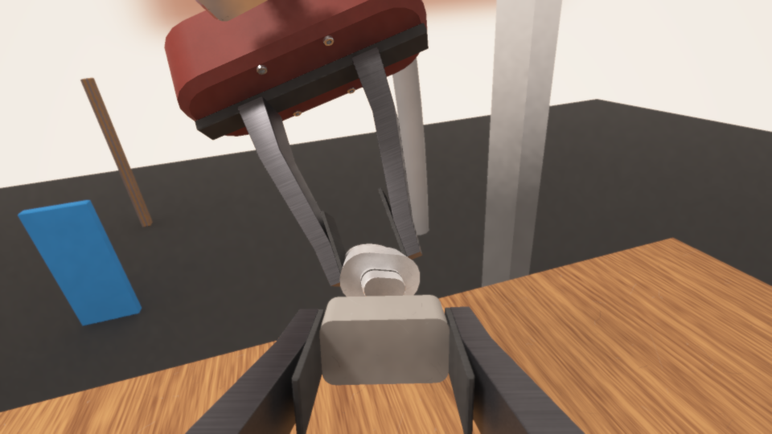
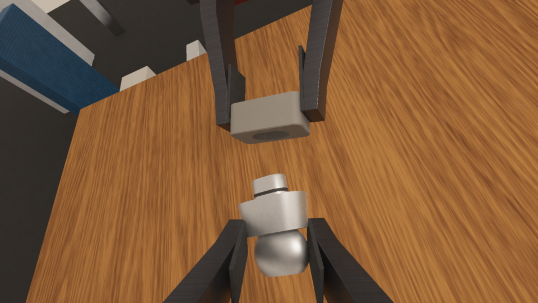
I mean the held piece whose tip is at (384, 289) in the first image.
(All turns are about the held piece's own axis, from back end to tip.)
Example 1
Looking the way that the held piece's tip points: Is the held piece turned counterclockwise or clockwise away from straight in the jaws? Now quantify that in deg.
Counterclockwise, 30°

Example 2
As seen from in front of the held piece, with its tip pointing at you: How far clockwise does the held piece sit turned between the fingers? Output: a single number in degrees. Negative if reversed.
30

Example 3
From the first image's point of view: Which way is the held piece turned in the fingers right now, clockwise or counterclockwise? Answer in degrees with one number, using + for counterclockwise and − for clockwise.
-30

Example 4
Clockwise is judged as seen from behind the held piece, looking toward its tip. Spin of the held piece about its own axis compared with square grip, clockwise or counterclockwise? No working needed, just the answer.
Counterclockwise
